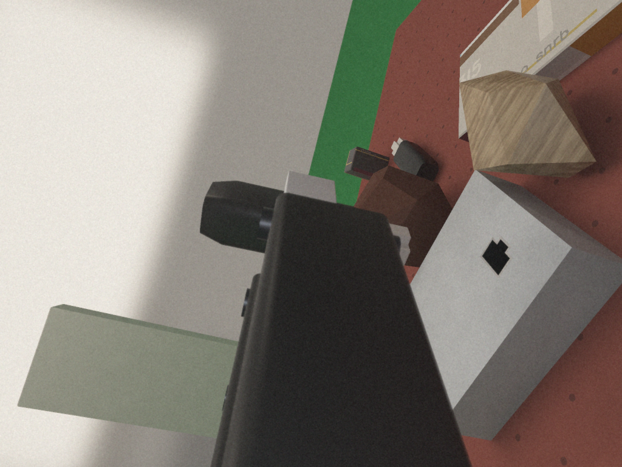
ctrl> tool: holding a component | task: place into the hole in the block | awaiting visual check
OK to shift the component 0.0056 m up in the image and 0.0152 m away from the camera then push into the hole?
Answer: No. Tilt the component's rear end 4° up in the image and 8° toward the camera, pivoting on its leading end. Roll it 5° counterclockwise, as seen from its rear end. Then make that move, and push it straight in.
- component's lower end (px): (402, 248)
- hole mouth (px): (495, 257)
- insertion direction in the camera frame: [0.93, 0.27, 0.23]
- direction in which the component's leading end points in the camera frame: [0.97, 0.21, 0.10]
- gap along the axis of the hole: 0.0402 m
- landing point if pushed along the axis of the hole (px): (522, 284)
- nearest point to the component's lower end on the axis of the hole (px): (387, 224)
